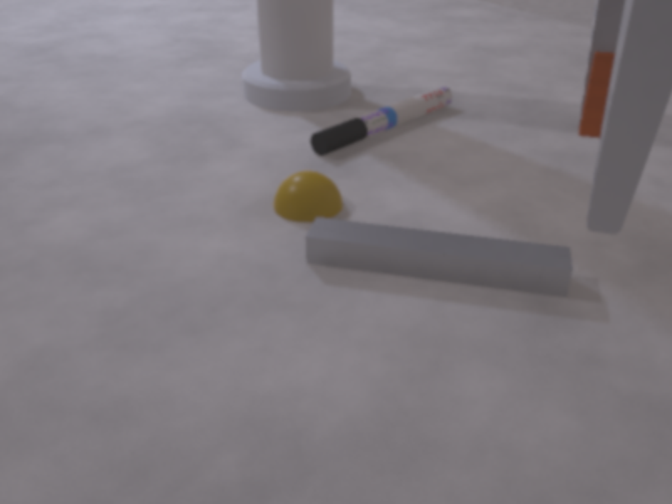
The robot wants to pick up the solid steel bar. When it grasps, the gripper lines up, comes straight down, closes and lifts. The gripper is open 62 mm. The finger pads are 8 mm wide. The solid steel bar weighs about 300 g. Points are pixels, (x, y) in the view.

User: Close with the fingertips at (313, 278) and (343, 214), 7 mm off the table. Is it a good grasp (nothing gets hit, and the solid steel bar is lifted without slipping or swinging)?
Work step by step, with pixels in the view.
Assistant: Way in: clear.
The fingers overlap it by 9 mm from their tips.
Width at the pads: 19 mm
Once gripped, the pads press on it head-on.
Weight: about 300 g
Center of mass: (435, 255), 53 mm horizontally from the middle of where it's gripped
The pads can hold that.
Answer: Yes
